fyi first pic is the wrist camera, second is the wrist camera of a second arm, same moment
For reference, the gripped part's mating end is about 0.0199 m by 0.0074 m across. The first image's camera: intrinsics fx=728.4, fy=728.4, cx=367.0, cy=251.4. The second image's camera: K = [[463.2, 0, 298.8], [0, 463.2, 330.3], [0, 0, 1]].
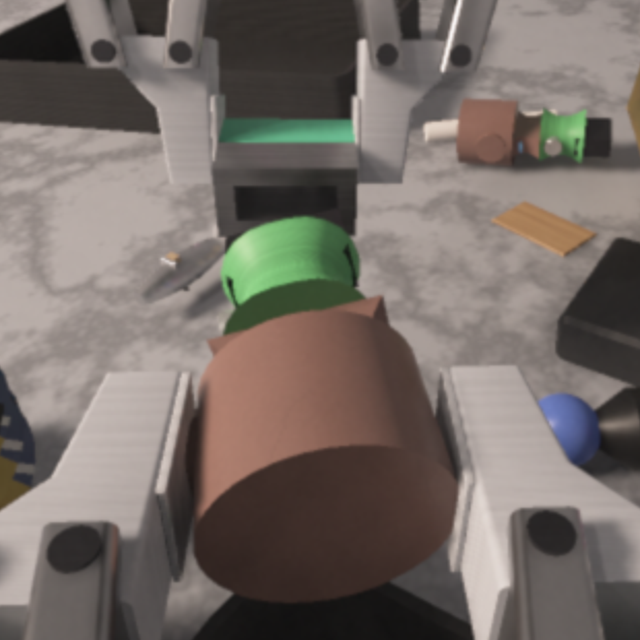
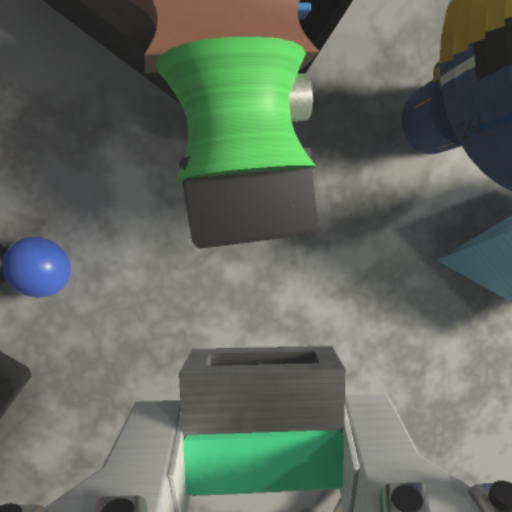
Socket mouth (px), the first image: x=286, y=203
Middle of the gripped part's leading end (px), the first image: x=287, y=239
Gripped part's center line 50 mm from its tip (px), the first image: x=321, y=465
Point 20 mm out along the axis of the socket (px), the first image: x=283, y=260
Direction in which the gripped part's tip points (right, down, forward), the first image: [-0.17, -0.55, 0.82]
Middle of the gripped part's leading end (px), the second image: x=255, y=240
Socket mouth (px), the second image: x=263, y=358
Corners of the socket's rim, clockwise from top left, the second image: x=210, y=353, x=314, y=351, x=320, y=363, x=205, y=365
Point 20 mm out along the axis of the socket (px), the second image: x=261, y=251
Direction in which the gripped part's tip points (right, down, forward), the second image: [0.11, 0.96, 0.25]
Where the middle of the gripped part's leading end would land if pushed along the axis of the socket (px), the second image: x=257, y=367
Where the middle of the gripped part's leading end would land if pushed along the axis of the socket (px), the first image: x=290, y=177
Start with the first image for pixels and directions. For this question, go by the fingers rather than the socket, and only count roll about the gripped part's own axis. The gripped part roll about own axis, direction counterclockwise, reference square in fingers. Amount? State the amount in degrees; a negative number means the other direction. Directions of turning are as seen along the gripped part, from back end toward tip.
12.8
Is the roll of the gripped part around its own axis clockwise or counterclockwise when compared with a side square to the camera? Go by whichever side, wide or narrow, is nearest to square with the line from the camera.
Counterclockwise
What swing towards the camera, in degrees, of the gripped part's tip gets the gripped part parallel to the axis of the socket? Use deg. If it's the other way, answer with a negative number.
1.6
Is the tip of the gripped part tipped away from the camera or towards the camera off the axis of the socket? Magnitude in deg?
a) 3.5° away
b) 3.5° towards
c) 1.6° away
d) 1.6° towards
c
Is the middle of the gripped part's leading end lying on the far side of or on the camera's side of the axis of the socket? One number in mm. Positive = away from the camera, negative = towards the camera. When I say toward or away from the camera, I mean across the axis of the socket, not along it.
-6.1
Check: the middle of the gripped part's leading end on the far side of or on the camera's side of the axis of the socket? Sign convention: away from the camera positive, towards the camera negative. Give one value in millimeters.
-6.1
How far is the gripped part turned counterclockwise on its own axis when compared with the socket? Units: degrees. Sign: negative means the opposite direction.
12.7
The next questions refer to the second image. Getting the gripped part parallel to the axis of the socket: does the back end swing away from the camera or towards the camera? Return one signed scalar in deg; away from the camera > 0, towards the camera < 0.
1.1
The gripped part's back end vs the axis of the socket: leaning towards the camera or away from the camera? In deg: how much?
Towards, 1.1°
